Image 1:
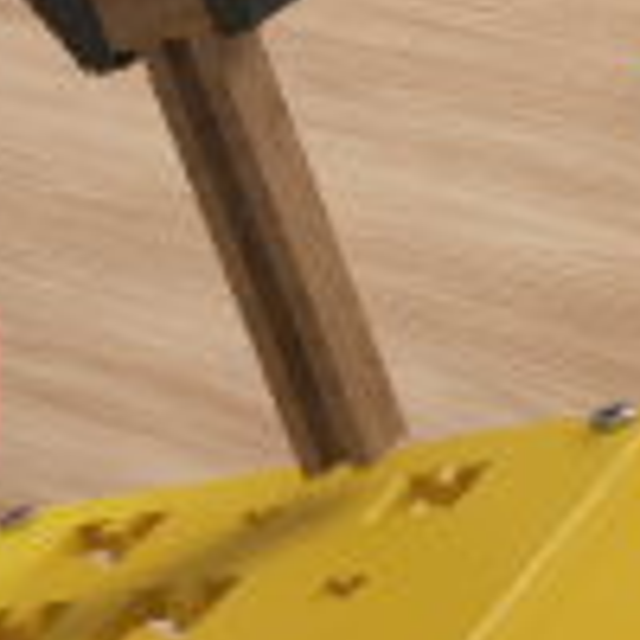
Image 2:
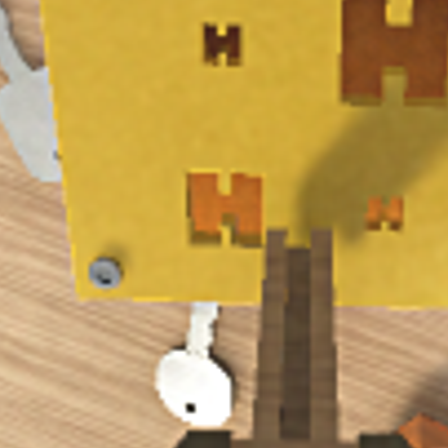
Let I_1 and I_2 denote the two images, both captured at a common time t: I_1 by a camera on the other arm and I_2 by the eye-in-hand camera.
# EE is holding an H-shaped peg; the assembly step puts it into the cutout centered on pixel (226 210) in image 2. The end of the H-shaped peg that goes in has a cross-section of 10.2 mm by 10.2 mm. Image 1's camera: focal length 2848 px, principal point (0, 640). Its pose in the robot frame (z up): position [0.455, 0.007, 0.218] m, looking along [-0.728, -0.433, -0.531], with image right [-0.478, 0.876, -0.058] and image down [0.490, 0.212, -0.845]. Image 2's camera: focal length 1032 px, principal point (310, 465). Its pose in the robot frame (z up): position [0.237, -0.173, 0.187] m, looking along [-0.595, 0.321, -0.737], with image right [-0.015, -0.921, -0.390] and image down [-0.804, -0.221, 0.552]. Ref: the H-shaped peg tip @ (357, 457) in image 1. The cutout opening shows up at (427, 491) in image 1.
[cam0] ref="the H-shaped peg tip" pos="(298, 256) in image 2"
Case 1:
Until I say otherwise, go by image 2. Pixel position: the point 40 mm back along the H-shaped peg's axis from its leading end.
(296, 401)
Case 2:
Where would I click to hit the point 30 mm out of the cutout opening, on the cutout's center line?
(209, 301)
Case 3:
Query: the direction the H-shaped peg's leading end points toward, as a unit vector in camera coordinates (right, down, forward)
[0.00, -0.62, 0.78]
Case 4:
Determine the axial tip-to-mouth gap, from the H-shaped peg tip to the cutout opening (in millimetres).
4 mm
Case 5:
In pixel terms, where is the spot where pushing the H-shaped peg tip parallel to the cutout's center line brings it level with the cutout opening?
(299, 247)
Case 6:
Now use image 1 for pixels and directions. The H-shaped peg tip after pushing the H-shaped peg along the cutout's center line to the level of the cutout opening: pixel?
(366, 482)
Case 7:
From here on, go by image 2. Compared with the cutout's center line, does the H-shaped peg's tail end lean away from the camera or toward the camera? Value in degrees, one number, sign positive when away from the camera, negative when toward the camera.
1.1
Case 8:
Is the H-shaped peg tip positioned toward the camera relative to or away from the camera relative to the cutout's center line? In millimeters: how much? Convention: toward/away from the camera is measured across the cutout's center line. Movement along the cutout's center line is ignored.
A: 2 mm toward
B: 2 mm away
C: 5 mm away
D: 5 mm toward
C
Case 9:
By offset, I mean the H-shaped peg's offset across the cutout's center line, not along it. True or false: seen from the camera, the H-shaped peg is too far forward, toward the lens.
False
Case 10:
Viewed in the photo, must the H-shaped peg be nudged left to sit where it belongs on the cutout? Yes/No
Yes
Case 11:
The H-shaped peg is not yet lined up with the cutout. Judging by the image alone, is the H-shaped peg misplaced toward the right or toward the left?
Toward the right
